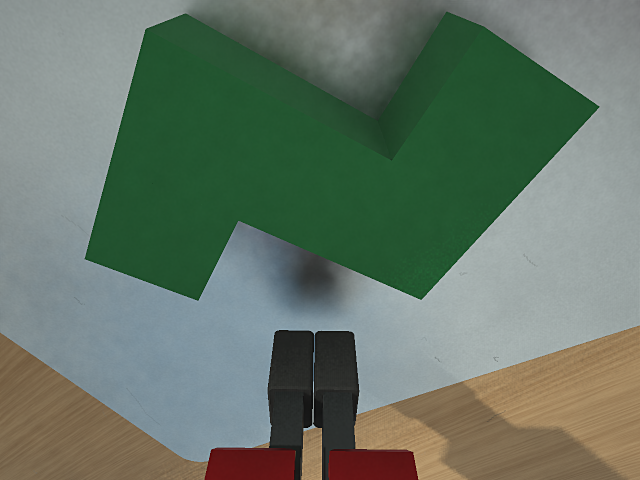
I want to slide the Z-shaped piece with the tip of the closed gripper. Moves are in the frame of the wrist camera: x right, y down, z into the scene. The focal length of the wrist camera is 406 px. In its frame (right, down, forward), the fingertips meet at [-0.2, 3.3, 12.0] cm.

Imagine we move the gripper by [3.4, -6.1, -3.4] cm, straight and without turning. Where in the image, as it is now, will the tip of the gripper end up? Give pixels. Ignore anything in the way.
[469, 108]

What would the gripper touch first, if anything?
The Z-shaped piece
